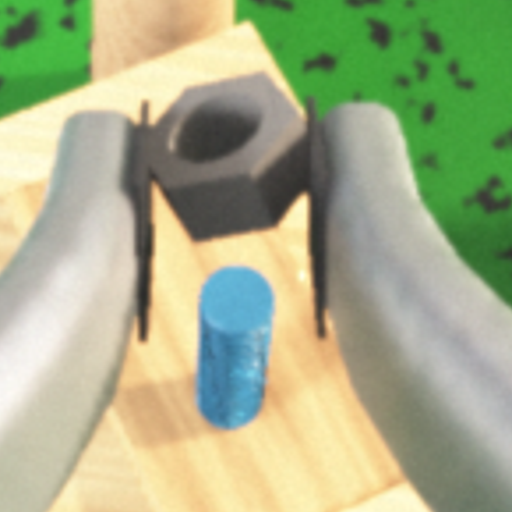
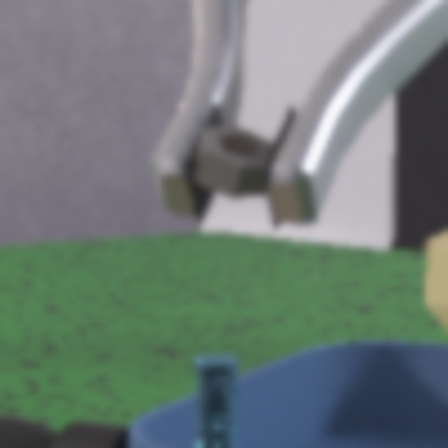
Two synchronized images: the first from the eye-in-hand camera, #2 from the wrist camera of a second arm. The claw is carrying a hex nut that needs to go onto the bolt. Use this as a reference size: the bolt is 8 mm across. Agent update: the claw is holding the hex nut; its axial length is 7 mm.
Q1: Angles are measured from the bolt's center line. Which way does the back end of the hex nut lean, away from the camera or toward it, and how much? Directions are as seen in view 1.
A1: Away from the camera, 18.3 degrees.
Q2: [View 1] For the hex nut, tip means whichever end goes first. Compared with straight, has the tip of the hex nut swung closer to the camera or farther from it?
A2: closer
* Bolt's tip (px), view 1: (237, 297)
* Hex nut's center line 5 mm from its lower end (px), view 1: (223, 143)
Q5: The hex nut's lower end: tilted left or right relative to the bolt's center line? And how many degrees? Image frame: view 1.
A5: Right, 23.3°
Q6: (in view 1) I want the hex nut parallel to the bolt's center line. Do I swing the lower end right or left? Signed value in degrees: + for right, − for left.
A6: -23.3
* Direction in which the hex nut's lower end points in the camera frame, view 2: [-0.21, 0.80, 0.56]
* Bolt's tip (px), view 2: (217, 359)
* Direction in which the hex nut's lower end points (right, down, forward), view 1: [0.35, 0.75, 0.56]
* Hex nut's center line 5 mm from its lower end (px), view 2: (237, 154)
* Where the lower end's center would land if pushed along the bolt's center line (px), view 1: (232, 337)
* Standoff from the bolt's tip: 31.5 mm
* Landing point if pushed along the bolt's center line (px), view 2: (229, 355)
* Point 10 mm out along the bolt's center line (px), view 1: (241, 253)
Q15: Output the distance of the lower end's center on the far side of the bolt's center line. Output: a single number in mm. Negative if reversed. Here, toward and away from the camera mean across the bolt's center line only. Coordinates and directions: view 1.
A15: -4.4
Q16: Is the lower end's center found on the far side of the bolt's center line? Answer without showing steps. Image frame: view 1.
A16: No
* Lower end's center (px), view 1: (243, 185)
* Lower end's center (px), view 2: (230, 179)
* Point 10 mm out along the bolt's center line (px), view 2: (217, 303)
